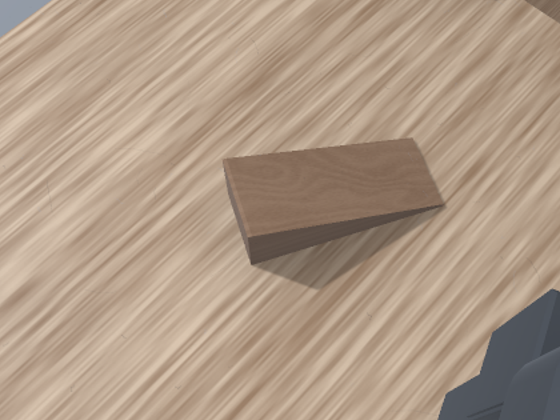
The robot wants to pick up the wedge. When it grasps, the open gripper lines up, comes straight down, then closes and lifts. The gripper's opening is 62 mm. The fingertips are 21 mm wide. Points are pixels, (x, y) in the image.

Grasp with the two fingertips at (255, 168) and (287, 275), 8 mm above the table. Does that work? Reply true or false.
true
